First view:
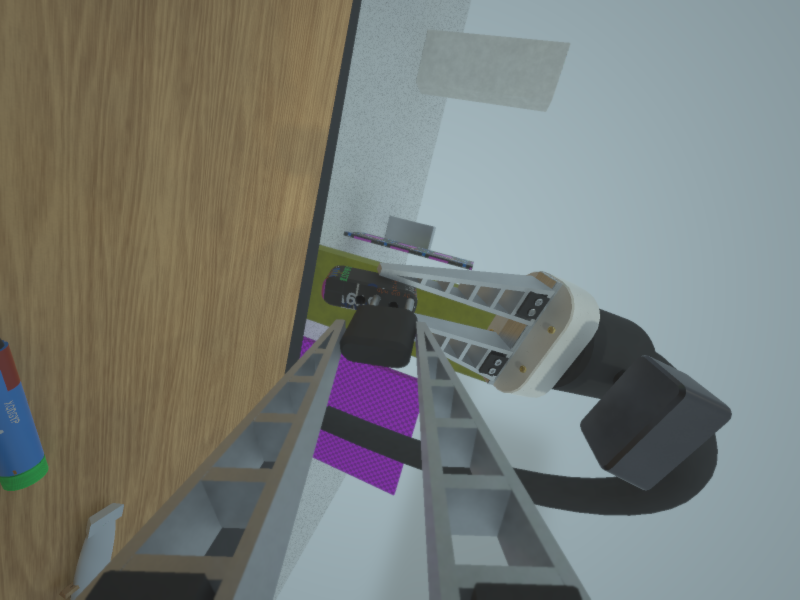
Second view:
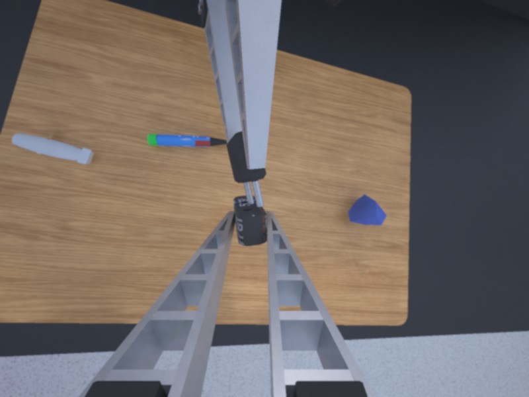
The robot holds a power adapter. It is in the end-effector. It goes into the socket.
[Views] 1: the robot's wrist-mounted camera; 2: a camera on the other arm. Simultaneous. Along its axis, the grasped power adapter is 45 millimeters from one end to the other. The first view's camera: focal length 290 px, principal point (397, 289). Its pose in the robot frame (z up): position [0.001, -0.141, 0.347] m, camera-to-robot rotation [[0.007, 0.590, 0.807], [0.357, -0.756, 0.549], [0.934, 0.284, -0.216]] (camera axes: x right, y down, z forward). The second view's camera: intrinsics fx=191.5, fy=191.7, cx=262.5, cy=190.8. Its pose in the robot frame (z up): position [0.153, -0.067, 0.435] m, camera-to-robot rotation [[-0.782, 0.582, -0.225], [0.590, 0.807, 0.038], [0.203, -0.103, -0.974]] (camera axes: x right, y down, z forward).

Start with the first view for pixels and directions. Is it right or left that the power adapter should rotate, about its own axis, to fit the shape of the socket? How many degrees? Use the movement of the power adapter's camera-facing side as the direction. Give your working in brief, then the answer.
Across its tip, its midline runs from (373, 297) to (414, 301)
Matched to the socket, that would run from (373, 293) to (413, 304)
So it's rolled about 11° left
Final answer: Right, 11 degrees

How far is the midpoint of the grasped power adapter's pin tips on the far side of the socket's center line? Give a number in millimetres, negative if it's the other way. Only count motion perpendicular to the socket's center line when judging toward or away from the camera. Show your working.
The first view: tip at (393, 299), socket at (376, 303)
The second view: tip at (255, 205), socket at (246, 205)
Let g be the gap along the axis, d the offset away from the first view's camera, and s the offset to the right in the first view
s ≈ 9.1 mm
In the first view it looks -3.7 mm out along the axis: 0.47 g + 0.88 d - 0.05 s = -3.7
In the second view it looks -0.3 mm out along the axis: 0.96 g - 0.05 d - 0.28 s = -0.3
Solving: g = 2.1 mm, d = -4.8 mm
Final answer: -4.8

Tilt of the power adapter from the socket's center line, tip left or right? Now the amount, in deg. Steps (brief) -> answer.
Tip at (393, 299)
30 mm back along its center line: (380, 334)
If it were straight, that would be at (391, 328)
The difference has a component of 10.0 px left
At about 2.15 px/mm, that's 10.0 / 2.15 = 4.7 mm
Its tail end leans asin(4.7 / 30) = 9° that way, so its tip points right
Final answer: Right, 9 degrees

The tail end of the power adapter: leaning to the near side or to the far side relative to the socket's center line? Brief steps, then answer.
If it were straight, the power adapter would be seen about 27° from end-on
It's seen about 35° from end-on
Its tail end leans 35 - 27 = 8° to the far side, so its tip points to the near side
Final answer: Far side

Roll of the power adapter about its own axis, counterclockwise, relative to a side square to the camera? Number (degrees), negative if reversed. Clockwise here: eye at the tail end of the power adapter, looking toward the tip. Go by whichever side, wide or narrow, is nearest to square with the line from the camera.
+17
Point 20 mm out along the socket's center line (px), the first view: (373, 321)
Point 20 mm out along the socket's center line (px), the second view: (244, 176)
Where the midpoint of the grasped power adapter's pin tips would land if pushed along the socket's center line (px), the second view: (255, 208)
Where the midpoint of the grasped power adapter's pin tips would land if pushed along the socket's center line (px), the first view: (393, 297)
